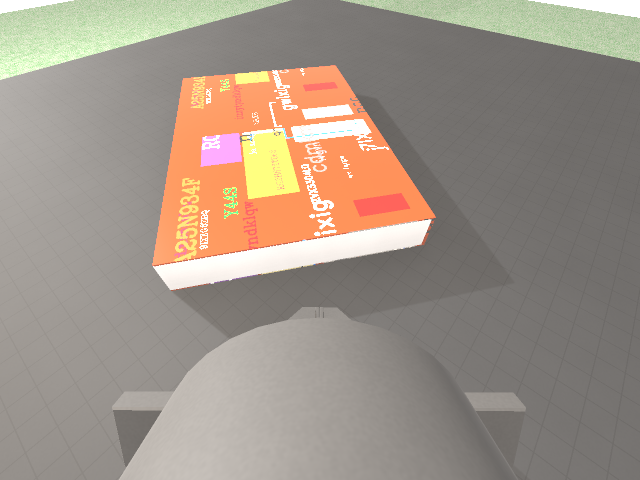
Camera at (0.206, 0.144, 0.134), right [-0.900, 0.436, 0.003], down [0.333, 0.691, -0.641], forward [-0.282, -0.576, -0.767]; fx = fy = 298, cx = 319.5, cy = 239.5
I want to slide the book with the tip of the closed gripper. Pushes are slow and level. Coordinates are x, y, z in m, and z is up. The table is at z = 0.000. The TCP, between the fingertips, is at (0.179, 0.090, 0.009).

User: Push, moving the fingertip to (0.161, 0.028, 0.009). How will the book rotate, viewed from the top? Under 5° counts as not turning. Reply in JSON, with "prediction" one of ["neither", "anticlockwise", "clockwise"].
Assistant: {"prediction": "neither"}
